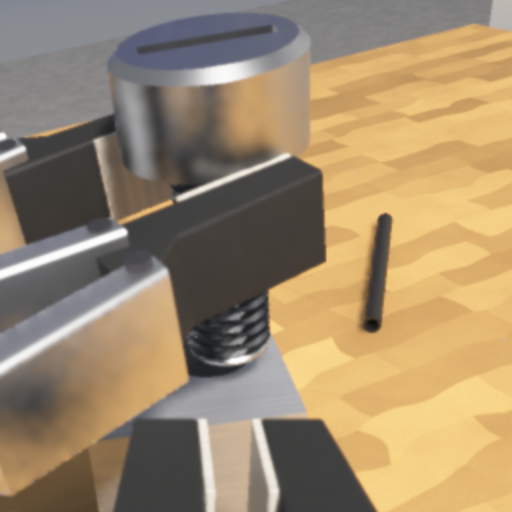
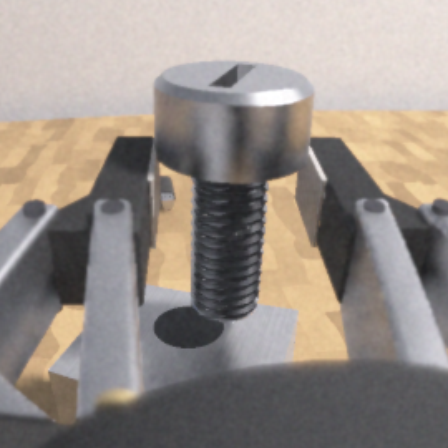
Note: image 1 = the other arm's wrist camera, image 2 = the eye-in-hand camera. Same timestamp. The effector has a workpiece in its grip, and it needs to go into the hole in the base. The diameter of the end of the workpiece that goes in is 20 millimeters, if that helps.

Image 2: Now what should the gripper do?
Tilt the workpiece's tail end 3 degrees further from the camera, pivoting on its lower end. Shift the workpiece 10.4 mm to the left. Then slide it straight in.
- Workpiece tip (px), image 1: (229, 343)
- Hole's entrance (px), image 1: (208, 355)
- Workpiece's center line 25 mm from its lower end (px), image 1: (222, 245)
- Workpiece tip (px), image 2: (224, 302)
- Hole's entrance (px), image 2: (188, 326)
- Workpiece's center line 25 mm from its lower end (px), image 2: (228, 228)
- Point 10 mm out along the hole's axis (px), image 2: (188, 298)
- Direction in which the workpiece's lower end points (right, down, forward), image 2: [-0.01, 0.91, 0.42]
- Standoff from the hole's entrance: 8.1 mm
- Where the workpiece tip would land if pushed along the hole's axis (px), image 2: (223, 325)
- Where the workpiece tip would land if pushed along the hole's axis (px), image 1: (230, 373)
